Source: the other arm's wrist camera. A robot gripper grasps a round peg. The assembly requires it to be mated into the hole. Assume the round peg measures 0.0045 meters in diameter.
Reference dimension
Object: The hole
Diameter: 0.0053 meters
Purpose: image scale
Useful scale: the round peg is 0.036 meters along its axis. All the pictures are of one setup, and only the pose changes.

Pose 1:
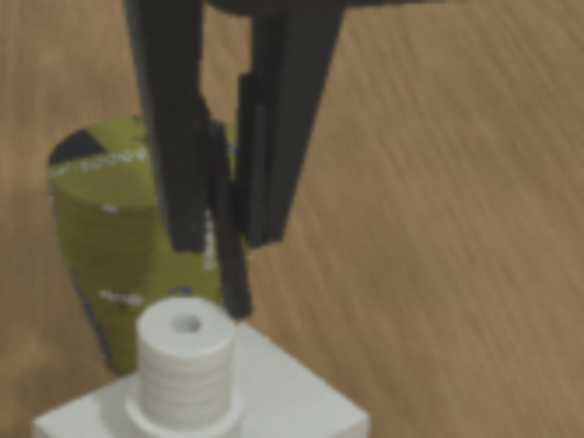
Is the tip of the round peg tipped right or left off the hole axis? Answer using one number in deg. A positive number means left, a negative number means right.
-9
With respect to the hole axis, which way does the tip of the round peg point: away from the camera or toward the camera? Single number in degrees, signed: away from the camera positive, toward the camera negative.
2
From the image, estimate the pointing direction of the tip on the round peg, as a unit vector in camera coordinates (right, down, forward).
[0.17, 0.80, 0.58]
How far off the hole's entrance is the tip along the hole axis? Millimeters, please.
1 mm

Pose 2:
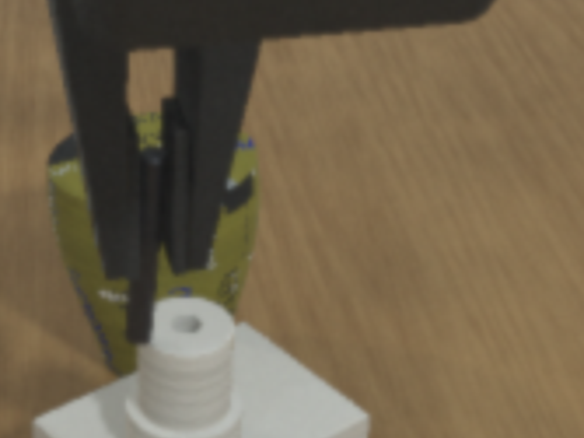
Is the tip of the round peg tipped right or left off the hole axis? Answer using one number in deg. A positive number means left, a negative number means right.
4
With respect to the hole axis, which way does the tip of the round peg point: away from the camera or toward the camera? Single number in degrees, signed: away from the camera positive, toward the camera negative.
3
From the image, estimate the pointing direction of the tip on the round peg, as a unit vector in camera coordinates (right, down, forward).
[-0.05, 0.78, 0.62]
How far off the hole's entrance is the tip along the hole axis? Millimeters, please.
0 mm

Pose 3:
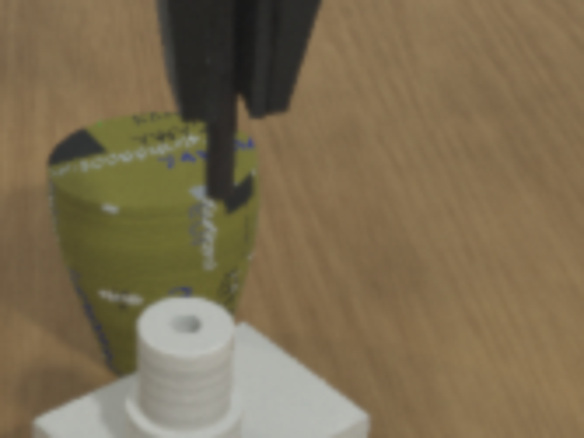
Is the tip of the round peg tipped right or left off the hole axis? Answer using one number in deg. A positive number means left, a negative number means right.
1
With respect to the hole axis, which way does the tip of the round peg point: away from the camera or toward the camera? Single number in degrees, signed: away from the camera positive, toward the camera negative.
3
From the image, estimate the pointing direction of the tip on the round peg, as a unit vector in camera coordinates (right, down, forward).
[0.00, 0.79, 0.61]
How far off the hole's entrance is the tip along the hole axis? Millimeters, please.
29 mm

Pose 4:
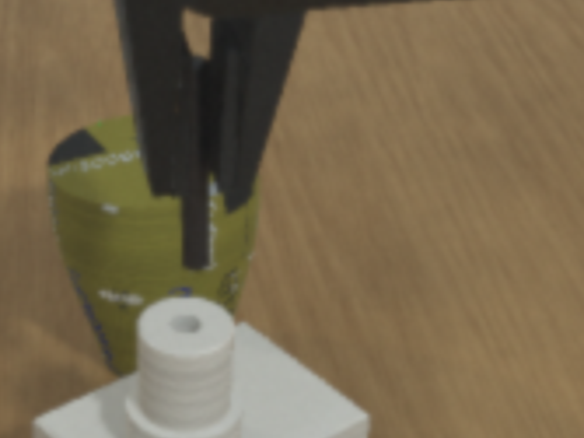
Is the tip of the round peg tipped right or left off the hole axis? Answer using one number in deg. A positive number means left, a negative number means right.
-2
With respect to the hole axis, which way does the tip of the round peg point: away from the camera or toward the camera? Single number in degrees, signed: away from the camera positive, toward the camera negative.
-1
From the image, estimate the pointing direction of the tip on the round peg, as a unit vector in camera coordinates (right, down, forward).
[0.04, 0.83, 0.56]
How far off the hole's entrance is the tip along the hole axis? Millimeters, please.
13 mm

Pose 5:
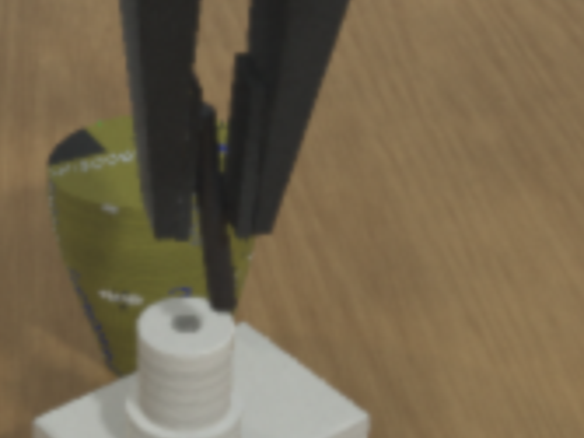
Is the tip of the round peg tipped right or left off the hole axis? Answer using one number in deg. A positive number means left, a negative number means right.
-7
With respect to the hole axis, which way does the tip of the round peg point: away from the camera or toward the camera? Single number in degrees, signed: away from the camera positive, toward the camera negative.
2
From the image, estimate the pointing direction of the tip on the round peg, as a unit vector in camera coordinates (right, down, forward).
[0.13, 0.79, 0.60]
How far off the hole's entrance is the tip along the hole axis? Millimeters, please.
9 mm

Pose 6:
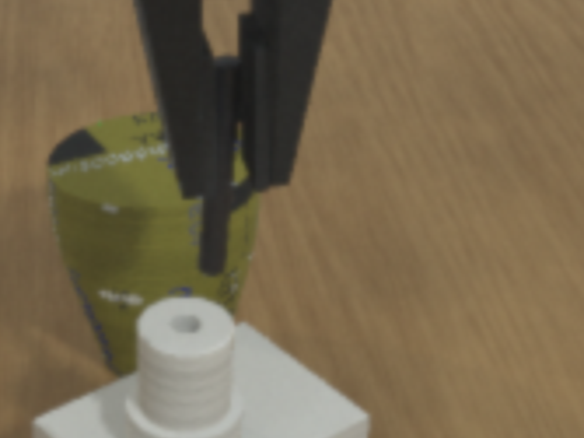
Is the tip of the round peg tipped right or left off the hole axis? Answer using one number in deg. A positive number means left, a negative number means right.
3
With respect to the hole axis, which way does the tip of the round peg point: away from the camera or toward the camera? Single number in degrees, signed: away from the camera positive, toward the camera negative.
-5
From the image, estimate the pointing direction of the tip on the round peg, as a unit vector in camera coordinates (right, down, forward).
[-0.04, 0.86, 0.51]
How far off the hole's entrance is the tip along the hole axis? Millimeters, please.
11 mm

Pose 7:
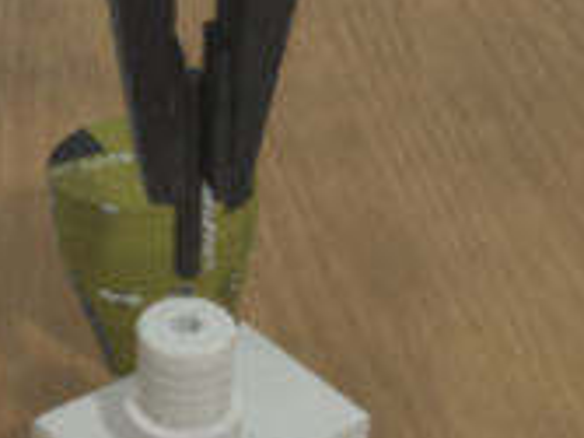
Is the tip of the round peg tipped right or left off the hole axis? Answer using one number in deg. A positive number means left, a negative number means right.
0
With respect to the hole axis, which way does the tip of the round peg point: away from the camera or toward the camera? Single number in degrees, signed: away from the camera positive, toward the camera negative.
0
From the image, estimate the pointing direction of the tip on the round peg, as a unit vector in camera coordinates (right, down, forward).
[0.01, 0.82, 0.57]
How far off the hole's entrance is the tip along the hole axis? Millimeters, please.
10 mm
